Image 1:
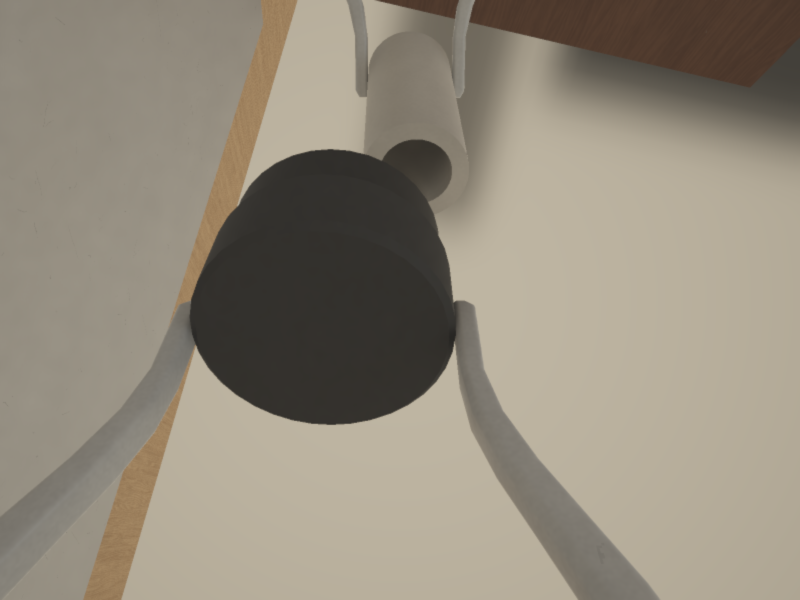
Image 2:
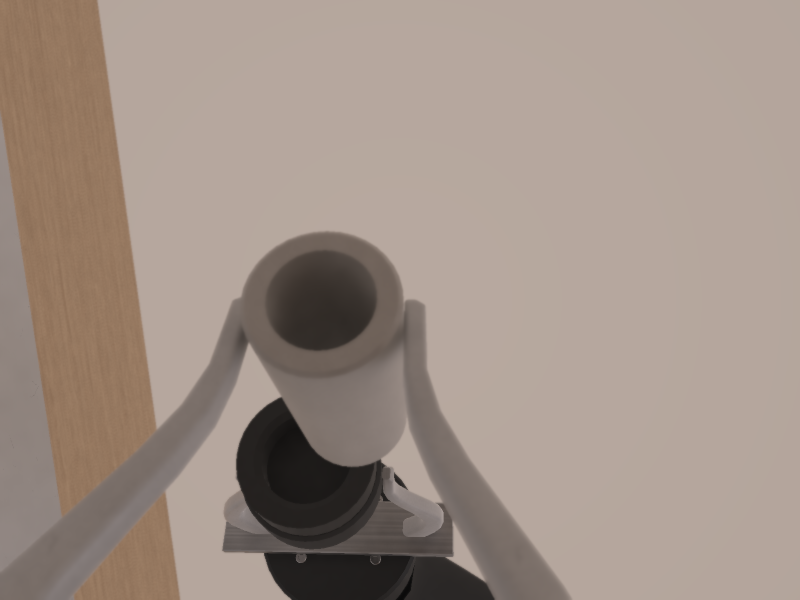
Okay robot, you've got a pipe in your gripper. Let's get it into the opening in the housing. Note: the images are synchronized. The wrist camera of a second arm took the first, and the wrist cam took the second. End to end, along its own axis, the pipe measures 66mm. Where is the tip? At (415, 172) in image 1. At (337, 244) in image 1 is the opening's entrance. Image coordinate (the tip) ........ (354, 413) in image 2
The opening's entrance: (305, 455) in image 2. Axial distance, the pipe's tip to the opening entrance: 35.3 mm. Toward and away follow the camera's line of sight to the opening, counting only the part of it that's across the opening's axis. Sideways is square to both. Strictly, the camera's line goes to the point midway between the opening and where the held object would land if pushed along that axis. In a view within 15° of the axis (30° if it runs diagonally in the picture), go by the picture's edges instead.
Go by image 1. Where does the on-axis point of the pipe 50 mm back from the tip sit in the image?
(410, 92)
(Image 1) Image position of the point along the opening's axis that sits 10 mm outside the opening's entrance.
(340, 219)
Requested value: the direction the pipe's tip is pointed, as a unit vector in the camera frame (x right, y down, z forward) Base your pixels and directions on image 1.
[0.01, 0.65, -0.76]
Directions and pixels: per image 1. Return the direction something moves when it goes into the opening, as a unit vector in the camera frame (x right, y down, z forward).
[0.00, 0.60, -0.80]
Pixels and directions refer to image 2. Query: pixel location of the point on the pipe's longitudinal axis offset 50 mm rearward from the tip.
(332, 336)
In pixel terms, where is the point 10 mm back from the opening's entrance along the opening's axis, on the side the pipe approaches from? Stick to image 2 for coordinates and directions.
(301, 446)
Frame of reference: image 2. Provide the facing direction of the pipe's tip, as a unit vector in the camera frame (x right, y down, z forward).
[0.02, 0.44, 0.90]
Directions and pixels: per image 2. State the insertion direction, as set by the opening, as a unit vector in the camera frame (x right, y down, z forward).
[0.00, 0.49, 0.87]
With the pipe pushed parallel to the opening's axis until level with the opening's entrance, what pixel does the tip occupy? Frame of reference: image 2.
(362, 452)
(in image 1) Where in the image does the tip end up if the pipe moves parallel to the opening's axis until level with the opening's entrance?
(419, 249)
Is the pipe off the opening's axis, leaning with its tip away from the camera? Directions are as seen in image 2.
yes
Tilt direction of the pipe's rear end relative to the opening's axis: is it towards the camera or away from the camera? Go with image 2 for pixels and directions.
towards
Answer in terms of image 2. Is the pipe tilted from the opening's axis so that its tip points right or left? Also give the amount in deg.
right, 2°
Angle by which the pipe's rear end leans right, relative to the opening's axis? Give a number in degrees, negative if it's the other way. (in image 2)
-2
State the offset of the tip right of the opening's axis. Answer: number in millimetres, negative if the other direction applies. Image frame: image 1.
16.9
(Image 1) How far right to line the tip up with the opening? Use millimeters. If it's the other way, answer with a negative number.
-16.9
